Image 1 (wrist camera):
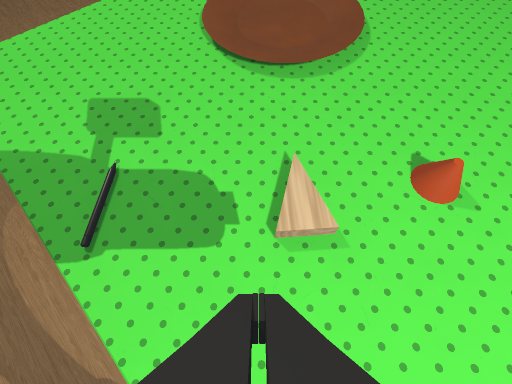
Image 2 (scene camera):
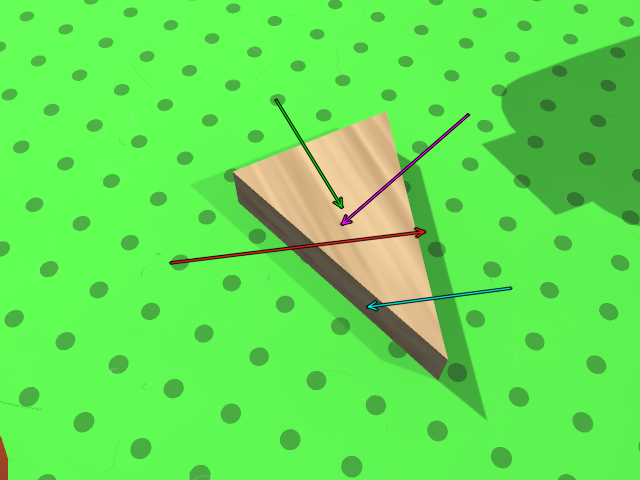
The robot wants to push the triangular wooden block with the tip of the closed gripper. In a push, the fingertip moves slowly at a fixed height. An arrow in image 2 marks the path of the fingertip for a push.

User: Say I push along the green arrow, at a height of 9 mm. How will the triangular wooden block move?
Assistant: It slides along with almost no turn.
